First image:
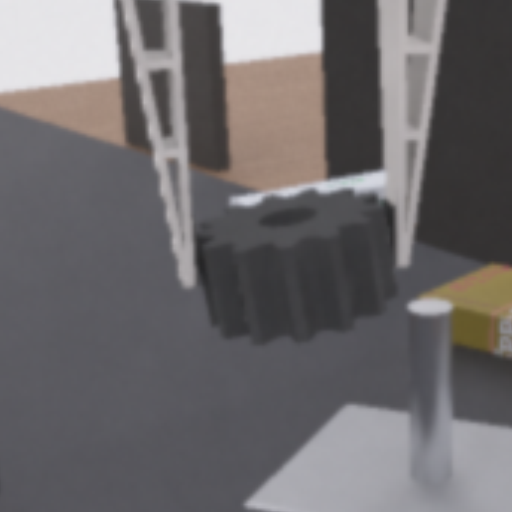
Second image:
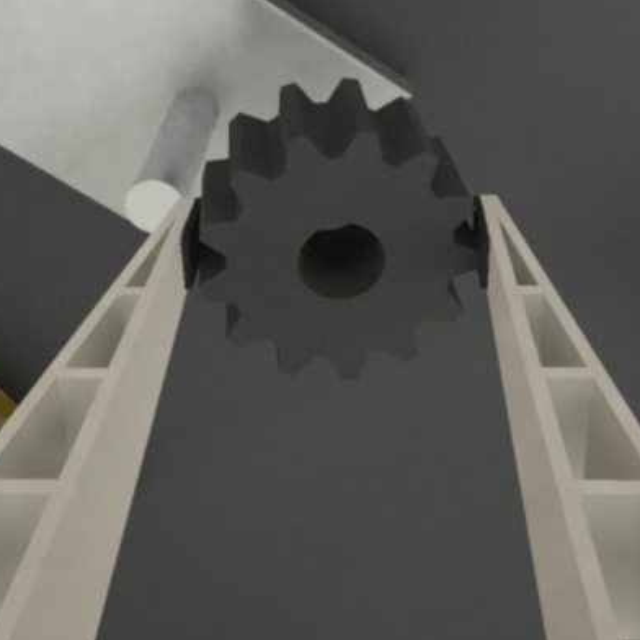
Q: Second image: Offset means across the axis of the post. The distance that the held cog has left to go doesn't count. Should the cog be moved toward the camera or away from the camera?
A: away from the camera

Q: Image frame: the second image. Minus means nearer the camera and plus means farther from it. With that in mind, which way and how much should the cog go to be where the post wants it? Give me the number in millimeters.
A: +13.1 mm

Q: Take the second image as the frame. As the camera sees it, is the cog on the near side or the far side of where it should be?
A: the near side

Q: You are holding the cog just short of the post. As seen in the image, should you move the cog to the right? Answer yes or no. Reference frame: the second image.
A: No

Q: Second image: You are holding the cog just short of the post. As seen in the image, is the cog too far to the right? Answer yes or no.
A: Yes

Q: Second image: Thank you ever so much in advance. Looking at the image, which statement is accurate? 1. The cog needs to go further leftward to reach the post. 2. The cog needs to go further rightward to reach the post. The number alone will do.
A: 1

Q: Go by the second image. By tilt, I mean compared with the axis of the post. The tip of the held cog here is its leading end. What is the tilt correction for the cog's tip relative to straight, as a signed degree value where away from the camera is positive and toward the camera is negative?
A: -3°

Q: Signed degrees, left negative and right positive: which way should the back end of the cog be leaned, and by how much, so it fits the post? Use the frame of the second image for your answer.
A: -7°

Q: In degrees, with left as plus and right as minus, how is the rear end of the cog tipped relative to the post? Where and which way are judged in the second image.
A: -7°

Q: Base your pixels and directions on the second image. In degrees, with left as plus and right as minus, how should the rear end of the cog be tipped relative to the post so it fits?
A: +7°
